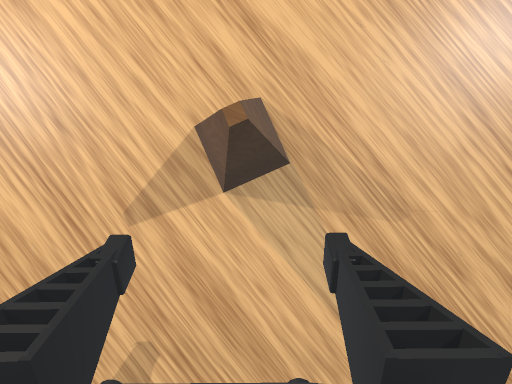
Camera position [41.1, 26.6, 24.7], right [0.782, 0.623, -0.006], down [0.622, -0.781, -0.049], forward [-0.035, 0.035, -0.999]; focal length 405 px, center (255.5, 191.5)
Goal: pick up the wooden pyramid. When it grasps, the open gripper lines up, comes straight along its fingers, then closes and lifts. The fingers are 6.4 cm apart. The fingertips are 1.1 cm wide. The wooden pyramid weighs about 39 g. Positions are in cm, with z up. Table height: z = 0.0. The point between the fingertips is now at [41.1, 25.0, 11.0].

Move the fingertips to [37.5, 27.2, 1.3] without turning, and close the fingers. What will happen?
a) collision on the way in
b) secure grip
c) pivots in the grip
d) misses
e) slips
a

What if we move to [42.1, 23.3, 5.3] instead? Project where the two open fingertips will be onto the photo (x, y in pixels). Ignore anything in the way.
[163, 280] and [297, 279]

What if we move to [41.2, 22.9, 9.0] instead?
[117, 290] and [283, 289]

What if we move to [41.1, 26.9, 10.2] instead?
[174, 207] and [352, 205]
